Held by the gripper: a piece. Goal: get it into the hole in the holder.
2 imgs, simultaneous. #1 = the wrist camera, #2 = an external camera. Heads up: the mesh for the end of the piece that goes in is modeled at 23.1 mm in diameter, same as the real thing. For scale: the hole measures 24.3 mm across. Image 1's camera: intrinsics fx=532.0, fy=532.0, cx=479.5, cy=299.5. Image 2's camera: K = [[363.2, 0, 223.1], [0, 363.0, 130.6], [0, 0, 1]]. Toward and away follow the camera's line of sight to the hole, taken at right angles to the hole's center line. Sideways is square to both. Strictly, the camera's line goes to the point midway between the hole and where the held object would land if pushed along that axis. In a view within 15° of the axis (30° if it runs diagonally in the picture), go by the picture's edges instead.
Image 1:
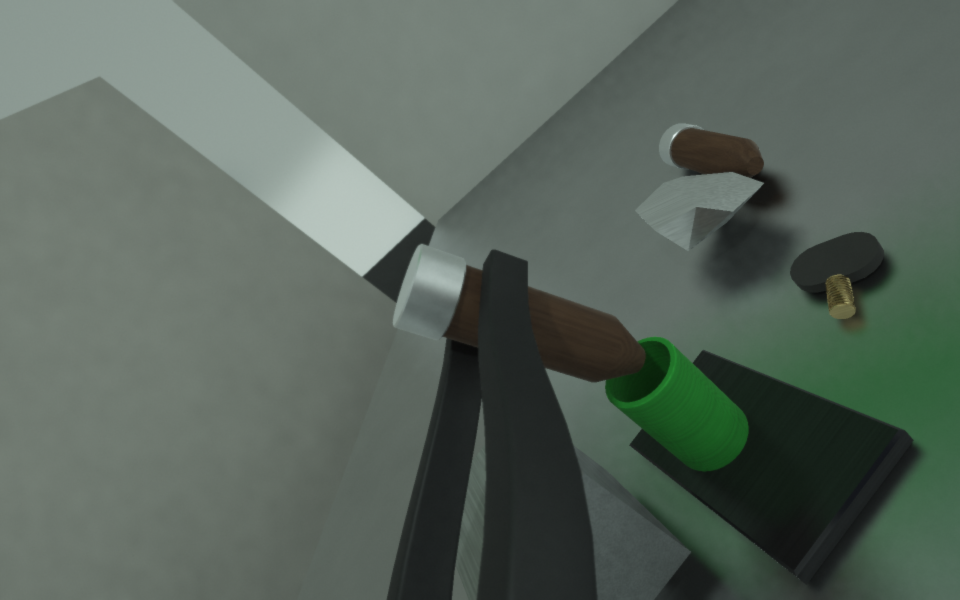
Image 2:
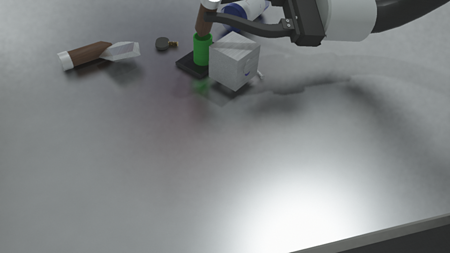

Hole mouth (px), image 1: (638, 370)
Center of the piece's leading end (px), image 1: (637, 360)
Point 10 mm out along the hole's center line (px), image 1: (619, 354)
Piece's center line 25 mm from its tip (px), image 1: (571, 338)
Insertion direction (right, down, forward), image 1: [0.72, 0.59, 0.36]
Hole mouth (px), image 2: (202, 36)
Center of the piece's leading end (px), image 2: (201, 34)
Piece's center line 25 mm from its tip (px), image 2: (204, 23)
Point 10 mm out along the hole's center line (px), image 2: (202, 30)
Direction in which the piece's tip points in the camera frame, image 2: [-0.24, 0.40, 0.89]
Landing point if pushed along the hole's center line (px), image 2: (201, 35)
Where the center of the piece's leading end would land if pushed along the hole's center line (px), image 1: (641, 363)

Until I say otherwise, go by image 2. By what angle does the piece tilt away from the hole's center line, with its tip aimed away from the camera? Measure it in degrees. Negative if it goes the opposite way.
19

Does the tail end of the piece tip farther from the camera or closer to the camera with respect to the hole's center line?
Closer

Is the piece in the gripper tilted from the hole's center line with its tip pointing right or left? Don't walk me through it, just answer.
Left

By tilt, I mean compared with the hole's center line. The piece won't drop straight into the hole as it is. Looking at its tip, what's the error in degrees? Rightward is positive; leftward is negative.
-11°

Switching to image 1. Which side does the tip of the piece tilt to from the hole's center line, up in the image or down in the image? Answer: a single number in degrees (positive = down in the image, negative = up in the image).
-21

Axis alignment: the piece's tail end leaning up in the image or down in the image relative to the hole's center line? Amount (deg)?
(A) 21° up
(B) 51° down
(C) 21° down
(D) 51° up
C
